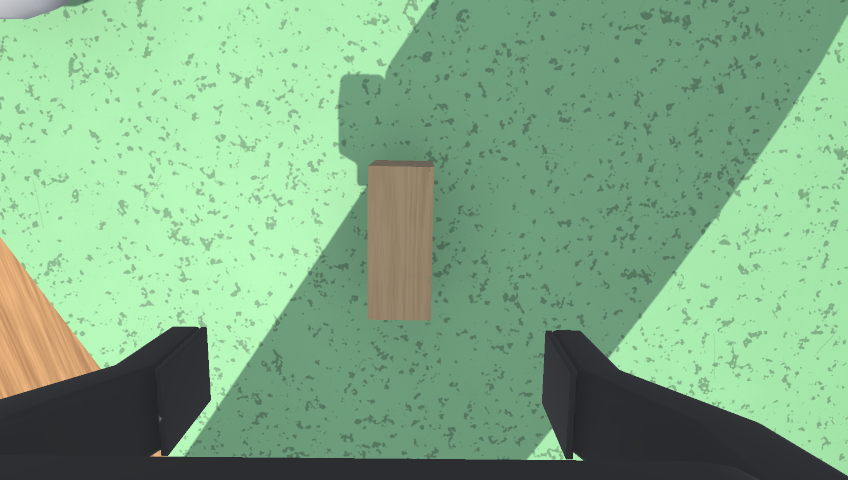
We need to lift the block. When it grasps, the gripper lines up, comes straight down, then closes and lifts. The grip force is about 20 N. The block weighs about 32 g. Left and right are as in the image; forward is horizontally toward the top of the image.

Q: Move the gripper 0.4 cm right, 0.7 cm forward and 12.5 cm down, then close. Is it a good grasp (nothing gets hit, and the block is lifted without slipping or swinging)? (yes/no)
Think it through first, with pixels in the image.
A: Open fingertips: (318, 233) and (496, 235)
Their height above the table: 0.8 cm
Way in: clear.
The fingers overlap it by 2.9 cm from their tips.
Width at the pads: 2.3 cm
Once gripped, the pads press on it head-on.
Weight: about 32 g
Center of mass: (401, 236), 0.1 cm horizontally from the middle of where it's gripped
The pads can hold that.
Answer: yes
